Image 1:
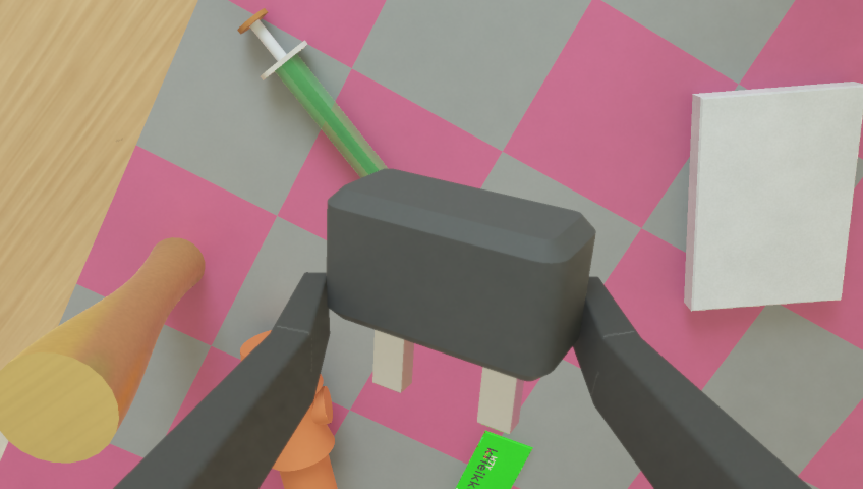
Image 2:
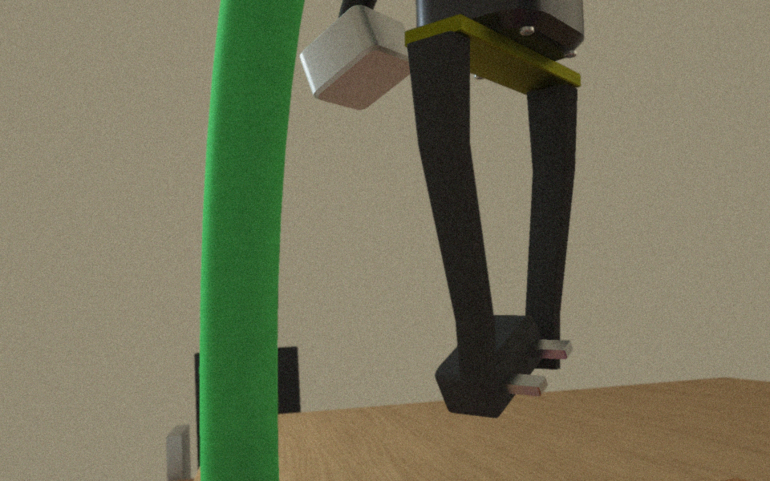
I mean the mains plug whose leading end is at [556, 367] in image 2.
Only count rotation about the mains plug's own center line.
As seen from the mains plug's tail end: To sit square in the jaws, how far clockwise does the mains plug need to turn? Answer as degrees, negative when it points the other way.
-29
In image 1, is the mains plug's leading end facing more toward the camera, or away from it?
away
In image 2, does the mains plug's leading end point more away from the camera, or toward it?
toward
